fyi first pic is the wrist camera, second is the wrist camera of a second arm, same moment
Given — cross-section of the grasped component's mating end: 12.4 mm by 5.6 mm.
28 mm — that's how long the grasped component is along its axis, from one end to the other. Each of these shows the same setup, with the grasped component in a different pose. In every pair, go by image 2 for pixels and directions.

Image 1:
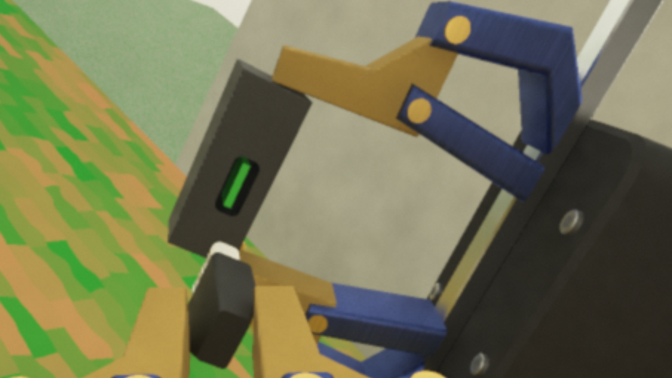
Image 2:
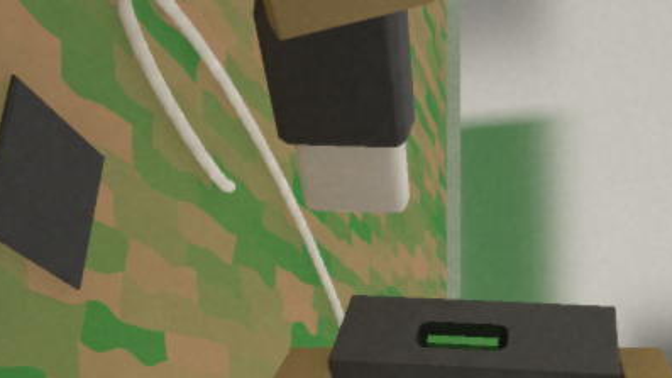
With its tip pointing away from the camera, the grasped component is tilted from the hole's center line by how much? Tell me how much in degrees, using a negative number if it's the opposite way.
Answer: 0

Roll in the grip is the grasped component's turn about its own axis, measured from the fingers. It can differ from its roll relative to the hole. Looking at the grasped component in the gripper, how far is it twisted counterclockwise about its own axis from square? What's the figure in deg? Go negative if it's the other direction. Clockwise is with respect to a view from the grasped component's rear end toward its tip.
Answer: -26
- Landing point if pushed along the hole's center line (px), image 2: (375, 329)
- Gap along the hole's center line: 19.5 mm

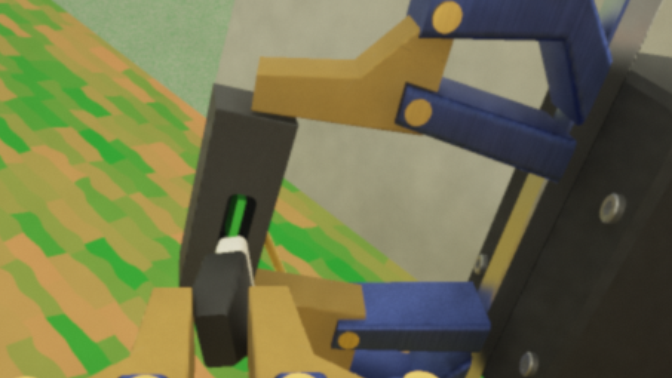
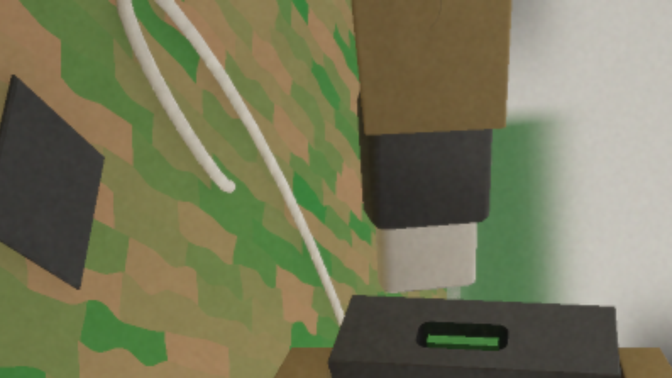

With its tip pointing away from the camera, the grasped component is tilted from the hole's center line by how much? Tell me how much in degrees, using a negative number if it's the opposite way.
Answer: -11

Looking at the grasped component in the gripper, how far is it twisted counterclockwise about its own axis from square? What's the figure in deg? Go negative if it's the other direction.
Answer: 10
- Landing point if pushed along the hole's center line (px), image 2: (430, 336)
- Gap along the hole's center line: 9.1 mm

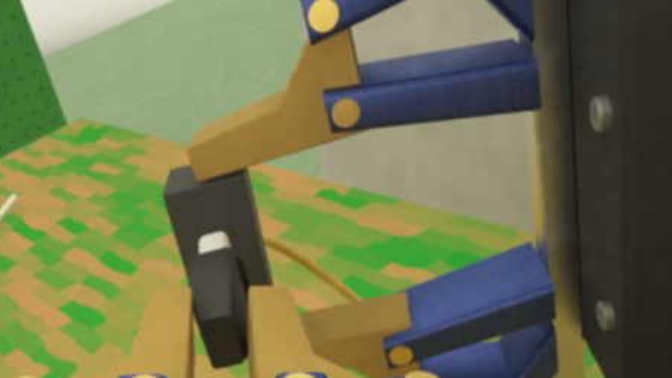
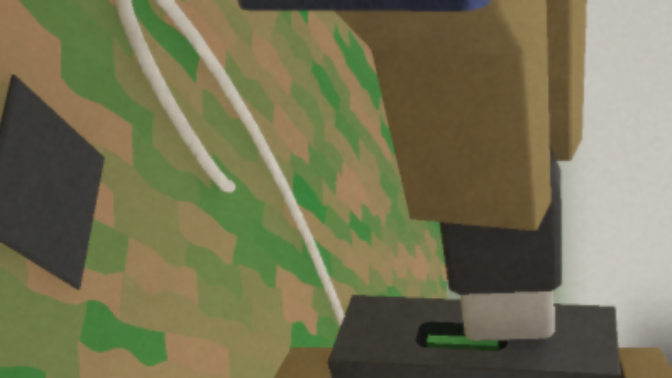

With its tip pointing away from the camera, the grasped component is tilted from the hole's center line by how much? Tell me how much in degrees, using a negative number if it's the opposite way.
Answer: 1

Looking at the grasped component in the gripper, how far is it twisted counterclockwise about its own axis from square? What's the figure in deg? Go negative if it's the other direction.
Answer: 15
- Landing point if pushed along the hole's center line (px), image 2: (509, 331)
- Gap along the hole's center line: 0.6 mm

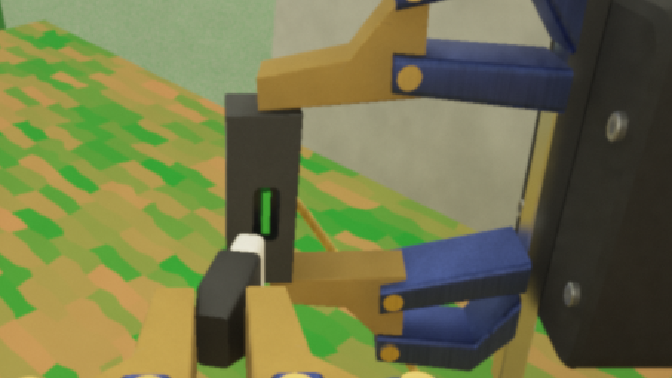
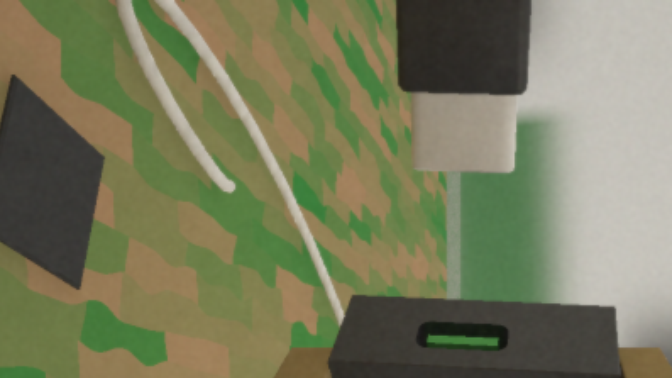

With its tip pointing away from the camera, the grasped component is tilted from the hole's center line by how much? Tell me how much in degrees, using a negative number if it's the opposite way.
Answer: -15

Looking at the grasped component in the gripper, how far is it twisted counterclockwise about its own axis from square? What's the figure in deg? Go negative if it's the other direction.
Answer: 1
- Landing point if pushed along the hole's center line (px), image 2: (467, 316)
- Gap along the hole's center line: 22.4 mm
